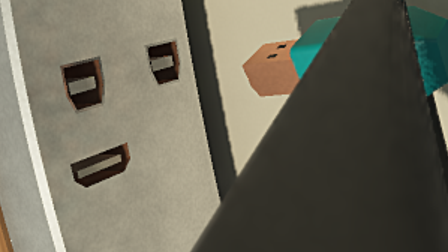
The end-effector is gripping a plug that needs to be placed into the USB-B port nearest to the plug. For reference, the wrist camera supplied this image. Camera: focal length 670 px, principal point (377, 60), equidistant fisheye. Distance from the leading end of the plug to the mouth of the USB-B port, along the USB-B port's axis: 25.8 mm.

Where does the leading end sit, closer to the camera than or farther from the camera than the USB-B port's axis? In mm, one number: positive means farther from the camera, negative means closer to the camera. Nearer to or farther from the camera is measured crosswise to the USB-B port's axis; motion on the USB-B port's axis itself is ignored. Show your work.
Leading end at (259, 71), USB-B port at (164, 63)
Gap along the axis ≈ 25.8 mm
Pushed straight in, it lands at (160, 80)
Its miss has a component of 5.9 px closer to the camera
Scale that way ≈ 3.35 px/mm
Offset = 5.9 / 3.35 = 1.8 mm
So: -1.8
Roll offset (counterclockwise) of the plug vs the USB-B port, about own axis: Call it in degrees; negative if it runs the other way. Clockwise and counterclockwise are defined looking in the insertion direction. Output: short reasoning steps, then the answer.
Across its leading end, its midline runs from (251, 54) to (266, 88)
Matched to the USB-B port, that would run from (255, 52) to (263, 91)
So it's rolled about 19° counterclockwise
So: 19
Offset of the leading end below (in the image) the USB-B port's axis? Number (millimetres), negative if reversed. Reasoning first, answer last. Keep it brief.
Leading end at (259, 71), USB-B port at (164, 63)
Gap along the axis ≈ 25.8 mm
Pushed straight in, it lands at (160, 80)
Its miss has a component of 17.1 px down in the image
Scale that way ≈ 4.83 px/mm
Offset = 17.1 / 4.83 = 3.5 mm
So: 3.5
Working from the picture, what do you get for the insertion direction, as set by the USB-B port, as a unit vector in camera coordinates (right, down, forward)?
[-0.89, 0.08, 0.45]
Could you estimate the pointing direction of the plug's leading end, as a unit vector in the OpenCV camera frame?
[-0.89, 0.10, 0.45]
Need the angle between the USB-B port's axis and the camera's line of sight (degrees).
45
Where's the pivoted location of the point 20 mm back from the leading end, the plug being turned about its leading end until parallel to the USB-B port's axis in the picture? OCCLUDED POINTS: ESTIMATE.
(354, 63)
